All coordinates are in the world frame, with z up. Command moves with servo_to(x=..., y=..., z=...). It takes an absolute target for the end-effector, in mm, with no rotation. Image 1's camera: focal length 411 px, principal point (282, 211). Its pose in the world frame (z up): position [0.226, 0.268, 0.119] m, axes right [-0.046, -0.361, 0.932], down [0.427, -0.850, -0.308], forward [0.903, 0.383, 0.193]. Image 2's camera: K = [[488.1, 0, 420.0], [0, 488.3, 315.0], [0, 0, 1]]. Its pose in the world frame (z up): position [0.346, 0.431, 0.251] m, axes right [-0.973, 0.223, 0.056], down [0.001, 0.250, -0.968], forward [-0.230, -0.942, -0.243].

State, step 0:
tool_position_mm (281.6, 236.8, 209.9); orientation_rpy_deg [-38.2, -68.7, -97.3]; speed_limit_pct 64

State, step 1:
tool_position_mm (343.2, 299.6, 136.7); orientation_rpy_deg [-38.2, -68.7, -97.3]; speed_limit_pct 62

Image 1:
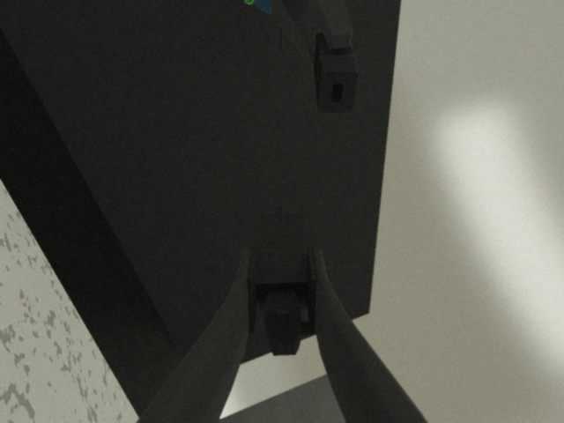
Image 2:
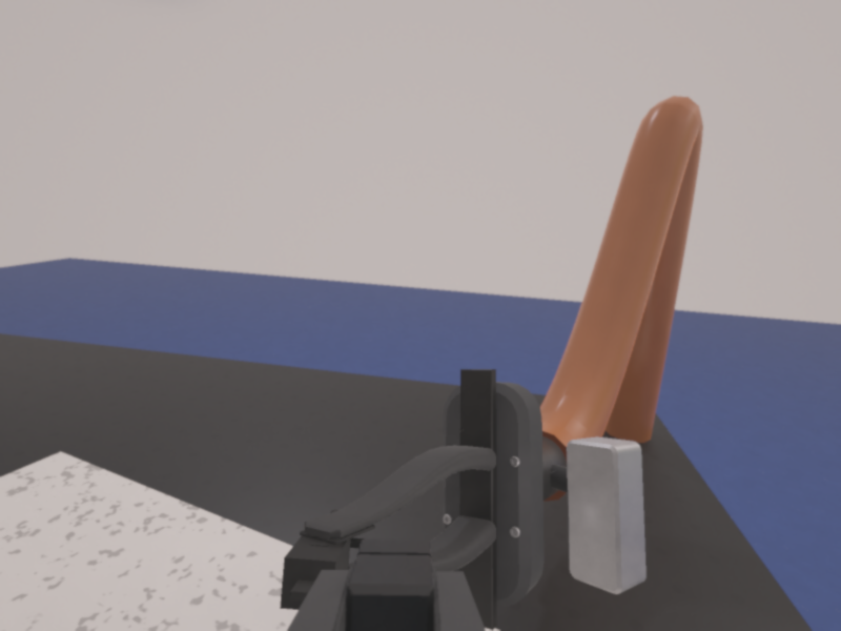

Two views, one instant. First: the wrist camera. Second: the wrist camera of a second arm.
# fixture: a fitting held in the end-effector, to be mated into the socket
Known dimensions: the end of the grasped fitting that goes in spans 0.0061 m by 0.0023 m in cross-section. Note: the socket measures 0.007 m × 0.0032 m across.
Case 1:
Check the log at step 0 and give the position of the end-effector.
(281.6, 236.8, 209.9)
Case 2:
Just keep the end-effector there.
servo_to(x=343.2, y=299.6, z=136.7)
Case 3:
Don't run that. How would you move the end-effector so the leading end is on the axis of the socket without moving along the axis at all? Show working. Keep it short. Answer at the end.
Now at (343.2, 299.6, 136.7)
Move by (-26.3, -0.8, 18.2)
x: 343.2 - 26.3 = 316.9
y: 299.6 - 0.8 = 298.8
z: 136.7 + 18.2 = 154.9
So: servo_to(x=316.9, y=298.8, z=154.9)
